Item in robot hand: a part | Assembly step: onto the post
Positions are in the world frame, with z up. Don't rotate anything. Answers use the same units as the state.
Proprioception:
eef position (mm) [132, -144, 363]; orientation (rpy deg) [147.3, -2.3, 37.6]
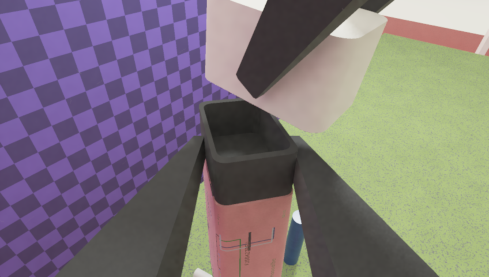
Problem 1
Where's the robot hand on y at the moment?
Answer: -144 mm
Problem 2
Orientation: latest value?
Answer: [147.3, -2.3, 37.6]
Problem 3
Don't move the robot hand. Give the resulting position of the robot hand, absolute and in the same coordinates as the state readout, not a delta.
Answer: [132, -144, 363]
